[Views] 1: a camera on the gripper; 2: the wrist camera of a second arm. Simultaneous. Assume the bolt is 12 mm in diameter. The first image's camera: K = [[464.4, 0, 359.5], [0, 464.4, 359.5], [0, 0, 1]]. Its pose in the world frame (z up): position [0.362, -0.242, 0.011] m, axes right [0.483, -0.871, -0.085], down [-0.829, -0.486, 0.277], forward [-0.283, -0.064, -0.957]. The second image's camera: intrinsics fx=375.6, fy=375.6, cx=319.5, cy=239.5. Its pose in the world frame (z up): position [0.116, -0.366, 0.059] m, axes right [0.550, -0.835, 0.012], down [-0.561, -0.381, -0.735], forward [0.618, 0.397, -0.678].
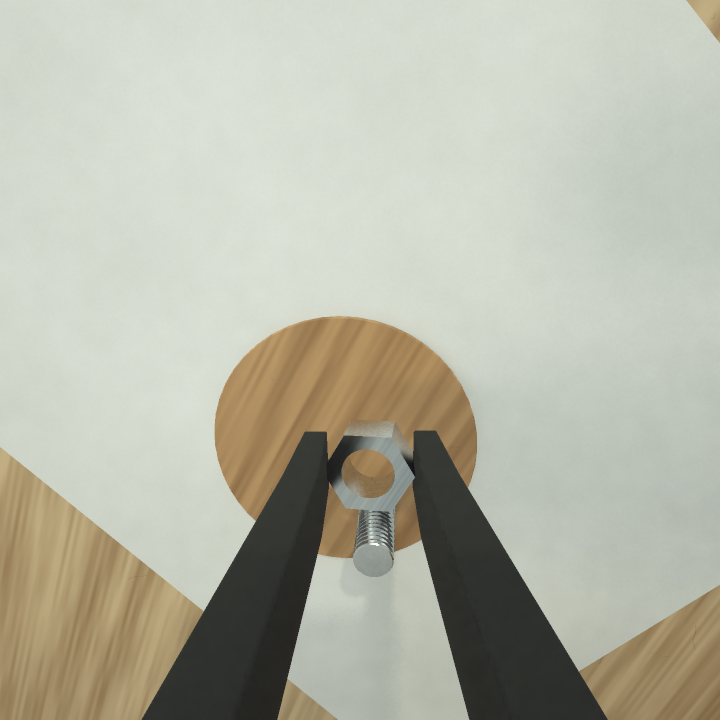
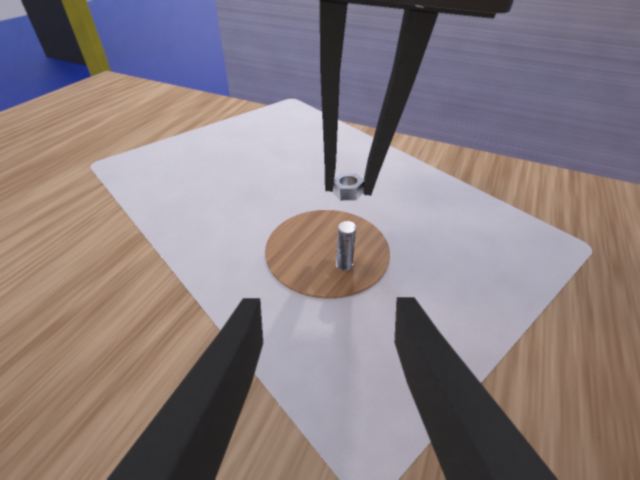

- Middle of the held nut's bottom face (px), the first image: (373, 455)
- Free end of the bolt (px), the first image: (373, 561)
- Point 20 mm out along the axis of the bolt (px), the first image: (368, 618)
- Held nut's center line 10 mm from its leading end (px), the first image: (368, 473)
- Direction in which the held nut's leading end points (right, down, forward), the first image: [0.16, -0.25, 0.96]
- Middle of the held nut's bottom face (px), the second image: (348, 193)
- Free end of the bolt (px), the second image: (347, 226)
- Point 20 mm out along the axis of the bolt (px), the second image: (349, 201)
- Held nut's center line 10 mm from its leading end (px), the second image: (348, 180)
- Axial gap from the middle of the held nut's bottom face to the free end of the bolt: 2 mm
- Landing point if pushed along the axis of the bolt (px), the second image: (348, 195)
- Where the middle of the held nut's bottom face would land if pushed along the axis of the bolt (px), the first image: (373, 451)
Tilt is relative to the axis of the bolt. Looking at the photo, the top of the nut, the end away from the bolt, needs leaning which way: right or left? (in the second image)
right
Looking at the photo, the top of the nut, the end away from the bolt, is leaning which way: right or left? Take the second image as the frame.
left
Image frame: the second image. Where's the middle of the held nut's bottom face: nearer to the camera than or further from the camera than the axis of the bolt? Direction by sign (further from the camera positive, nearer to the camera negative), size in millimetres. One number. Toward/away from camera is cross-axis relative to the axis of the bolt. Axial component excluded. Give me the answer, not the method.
34
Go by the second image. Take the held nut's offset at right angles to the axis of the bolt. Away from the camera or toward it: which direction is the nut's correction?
Toward the camera.
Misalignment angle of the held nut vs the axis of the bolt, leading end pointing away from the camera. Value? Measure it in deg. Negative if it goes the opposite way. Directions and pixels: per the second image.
-1.5
